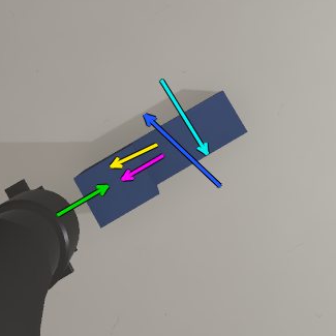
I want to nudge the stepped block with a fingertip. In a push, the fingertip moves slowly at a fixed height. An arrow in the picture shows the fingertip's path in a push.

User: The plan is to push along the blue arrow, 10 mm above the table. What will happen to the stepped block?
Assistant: It slides, and turns counterclockwise by about 50° (seen from above).
